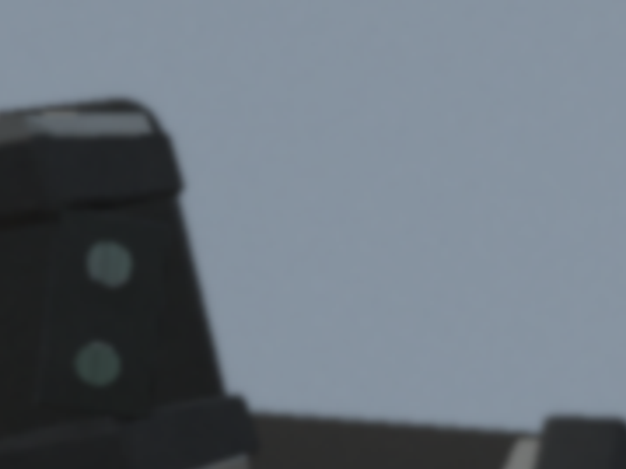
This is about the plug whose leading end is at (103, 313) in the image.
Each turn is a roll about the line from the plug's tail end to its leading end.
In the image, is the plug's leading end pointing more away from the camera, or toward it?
Toward
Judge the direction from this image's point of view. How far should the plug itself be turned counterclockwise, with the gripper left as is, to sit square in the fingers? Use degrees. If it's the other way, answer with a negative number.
21.8
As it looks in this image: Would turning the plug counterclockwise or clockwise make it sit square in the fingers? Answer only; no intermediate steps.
Counterclockwise
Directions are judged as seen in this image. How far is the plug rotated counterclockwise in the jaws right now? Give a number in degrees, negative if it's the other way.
-21.8
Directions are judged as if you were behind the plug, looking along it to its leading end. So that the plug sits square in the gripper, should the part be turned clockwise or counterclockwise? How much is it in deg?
21.8° clockwise
